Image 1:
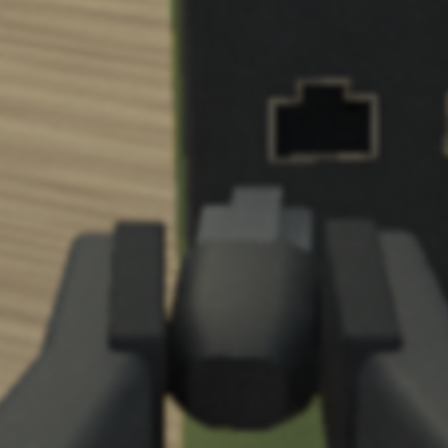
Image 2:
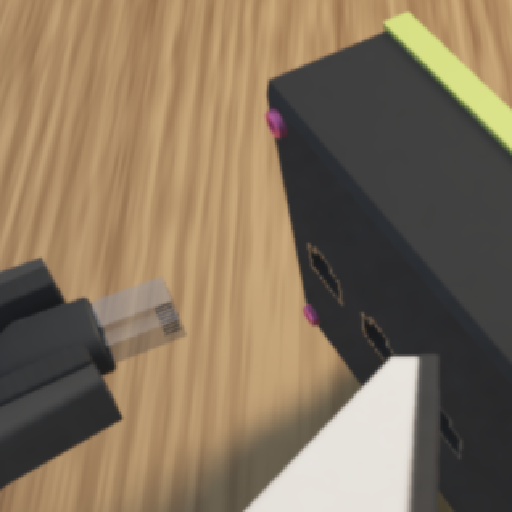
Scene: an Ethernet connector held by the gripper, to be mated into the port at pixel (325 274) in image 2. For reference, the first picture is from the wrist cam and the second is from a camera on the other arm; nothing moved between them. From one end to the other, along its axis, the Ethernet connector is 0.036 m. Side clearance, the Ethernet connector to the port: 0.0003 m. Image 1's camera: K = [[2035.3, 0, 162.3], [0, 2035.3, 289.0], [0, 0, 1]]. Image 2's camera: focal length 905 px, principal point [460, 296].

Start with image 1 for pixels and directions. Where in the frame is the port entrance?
[322, 128]
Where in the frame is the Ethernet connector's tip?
[257, 234]
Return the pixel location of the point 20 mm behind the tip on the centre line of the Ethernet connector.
[246, 317]
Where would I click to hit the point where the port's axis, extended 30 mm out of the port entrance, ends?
[354, 228]
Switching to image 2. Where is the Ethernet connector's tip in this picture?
[174, 305]
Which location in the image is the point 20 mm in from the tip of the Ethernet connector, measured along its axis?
[77, 342]
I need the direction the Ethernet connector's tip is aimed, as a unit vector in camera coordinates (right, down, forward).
[0.89, -0.36, 0.29]
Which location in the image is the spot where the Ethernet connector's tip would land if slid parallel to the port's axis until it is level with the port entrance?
[300, 243]
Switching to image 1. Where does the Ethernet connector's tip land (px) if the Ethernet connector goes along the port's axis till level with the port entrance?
[236, 134]
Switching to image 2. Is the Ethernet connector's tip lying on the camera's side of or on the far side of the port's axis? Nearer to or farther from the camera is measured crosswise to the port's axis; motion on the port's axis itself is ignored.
far side
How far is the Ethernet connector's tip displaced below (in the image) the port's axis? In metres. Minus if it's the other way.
-0.0082
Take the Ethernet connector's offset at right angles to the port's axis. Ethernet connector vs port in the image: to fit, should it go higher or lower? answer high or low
low
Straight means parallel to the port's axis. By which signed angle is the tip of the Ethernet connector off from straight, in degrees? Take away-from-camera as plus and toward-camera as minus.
-5°
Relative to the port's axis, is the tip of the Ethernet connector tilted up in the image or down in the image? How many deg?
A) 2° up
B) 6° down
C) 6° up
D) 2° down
B
